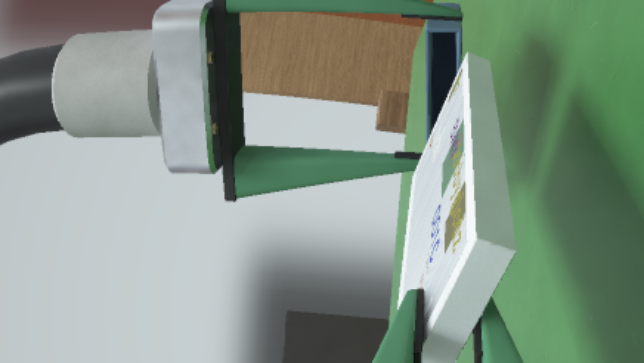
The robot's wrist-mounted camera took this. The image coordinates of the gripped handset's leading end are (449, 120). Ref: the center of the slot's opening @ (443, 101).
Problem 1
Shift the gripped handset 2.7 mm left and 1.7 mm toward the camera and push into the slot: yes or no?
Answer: No. Tilt the gripped handset's back end 3 deg toward the camera, pivoting on its tip. Twist it 22 deg counterclockwise, as seen from its back end. Then make that move, and slide it straight in.

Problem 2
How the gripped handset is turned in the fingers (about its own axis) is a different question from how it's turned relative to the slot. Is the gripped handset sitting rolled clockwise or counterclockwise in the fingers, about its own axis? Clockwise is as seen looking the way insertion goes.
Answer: clockwise

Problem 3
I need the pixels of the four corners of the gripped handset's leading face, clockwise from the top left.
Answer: (467, 51), (489, 60), (433, 183), (412, 176)

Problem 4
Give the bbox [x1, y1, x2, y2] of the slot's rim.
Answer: [430, 33, 456, 165]

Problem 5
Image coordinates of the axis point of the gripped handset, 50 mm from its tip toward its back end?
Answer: (448, 174)

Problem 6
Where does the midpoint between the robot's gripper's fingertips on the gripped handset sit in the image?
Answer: (448, 295)

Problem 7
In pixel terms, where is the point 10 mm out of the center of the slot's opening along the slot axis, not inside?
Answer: (443, 108)

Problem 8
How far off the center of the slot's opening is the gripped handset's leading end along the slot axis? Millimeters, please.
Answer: 20.8 mm

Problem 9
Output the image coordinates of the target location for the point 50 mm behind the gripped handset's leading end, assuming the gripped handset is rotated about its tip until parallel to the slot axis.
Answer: (449, 167)

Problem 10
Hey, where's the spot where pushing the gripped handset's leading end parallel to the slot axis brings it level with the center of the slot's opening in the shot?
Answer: (449, 104)
